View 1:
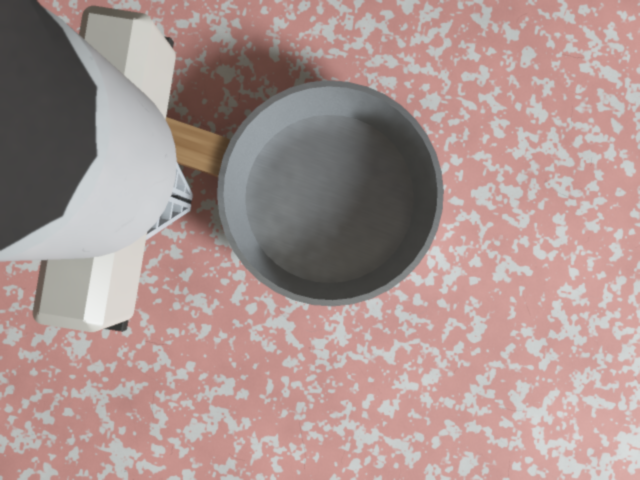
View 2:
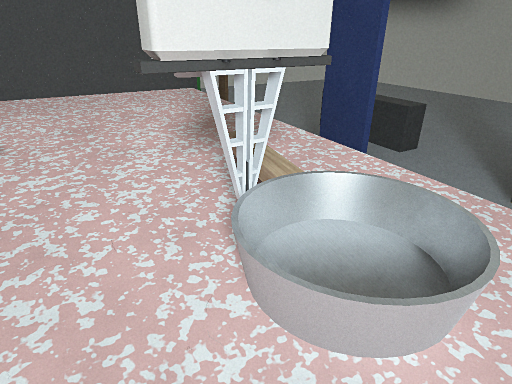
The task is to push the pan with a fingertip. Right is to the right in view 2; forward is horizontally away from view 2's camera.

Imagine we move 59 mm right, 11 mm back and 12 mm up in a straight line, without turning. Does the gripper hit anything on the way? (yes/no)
yes
